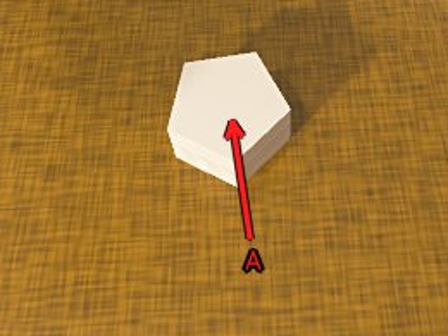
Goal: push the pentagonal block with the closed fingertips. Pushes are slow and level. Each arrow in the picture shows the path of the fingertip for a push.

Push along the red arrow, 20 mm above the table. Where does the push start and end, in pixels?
From (249, 237) to (232, 122)

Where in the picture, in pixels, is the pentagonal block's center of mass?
(229, 116)

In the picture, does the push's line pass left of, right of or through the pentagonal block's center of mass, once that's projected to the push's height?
Through it

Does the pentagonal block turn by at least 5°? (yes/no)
no
